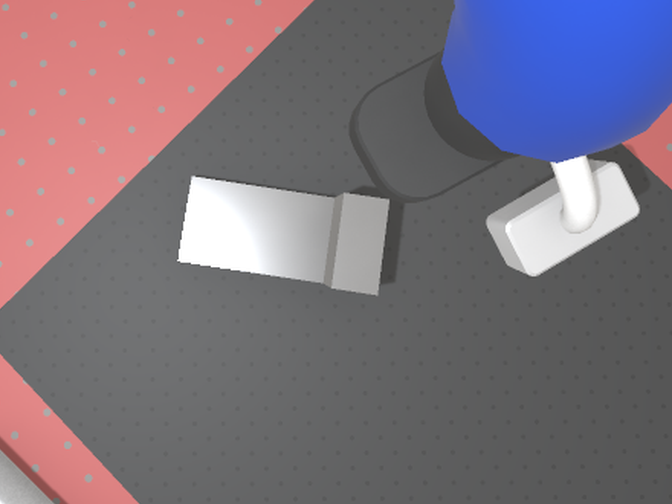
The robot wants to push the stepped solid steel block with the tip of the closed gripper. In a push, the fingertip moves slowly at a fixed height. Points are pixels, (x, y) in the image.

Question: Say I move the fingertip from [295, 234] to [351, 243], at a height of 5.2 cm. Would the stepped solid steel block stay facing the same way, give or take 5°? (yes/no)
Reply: yes
